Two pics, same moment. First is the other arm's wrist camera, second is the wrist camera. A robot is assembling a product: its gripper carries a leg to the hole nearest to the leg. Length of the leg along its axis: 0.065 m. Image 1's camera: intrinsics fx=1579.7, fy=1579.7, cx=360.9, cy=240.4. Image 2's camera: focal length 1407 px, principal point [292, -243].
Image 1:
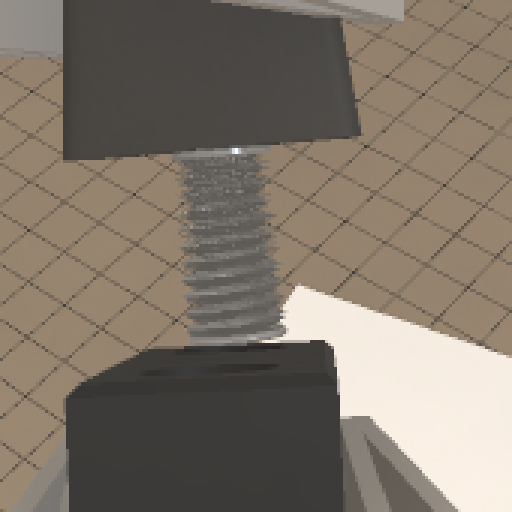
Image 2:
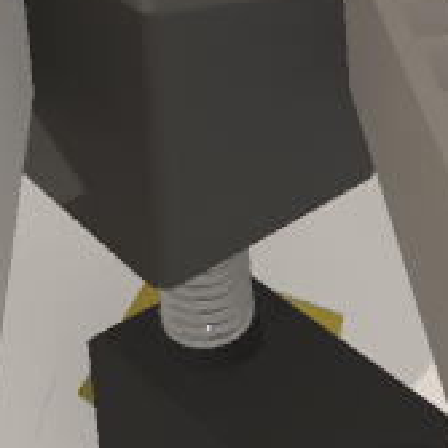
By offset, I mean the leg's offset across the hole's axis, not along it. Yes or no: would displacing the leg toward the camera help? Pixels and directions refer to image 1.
Yes
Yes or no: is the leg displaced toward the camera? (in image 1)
No
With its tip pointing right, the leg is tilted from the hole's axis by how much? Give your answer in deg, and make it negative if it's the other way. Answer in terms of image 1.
3
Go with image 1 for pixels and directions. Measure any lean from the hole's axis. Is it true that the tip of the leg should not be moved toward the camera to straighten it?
No
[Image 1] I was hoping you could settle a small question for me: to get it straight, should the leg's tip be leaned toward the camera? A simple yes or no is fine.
Yes
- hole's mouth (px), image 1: [230, 349]
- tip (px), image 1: [237, 338]
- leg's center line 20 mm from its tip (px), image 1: [218, 131]
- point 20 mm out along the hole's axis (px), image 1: [221, 139]
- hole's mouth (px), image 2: [214, 335]
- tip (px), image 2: [207, 317]
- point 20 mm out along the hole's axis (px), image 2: [199, 163]
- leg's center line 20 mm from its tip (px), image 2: [194, 154]
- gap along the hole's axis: 1 mm
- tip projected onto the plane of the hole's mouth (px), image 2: [208, 324]
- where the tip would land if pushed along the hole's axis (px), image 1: [238, 348]
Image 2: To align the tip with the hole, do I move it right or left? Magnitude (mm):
1 mm right
